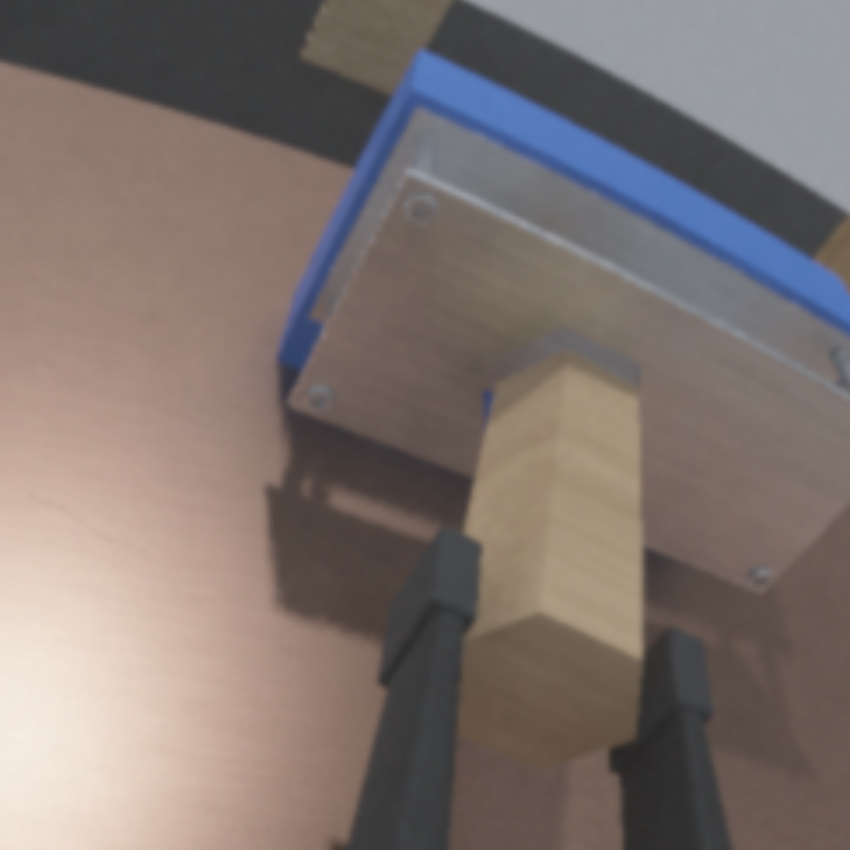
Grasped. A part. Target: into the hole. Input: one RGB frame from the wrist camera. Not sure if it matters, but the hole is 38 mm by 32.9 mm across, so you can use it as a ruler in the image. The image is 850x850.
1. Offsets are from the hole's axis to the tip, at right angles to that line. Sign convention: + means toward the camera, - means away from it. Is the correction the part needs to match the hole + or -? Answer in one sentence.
The correction is +.

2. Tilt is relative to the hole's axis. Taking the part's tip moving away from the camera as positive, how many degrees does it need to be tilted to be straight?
-6°

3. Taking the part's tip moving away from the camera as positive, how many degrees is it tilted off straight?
6°

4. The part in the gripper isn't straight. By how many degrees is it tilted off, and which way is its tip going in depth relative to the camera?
6°, tip away from the camera

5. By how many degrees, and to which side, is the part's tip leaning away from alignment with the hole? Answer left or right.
7 degrees, right
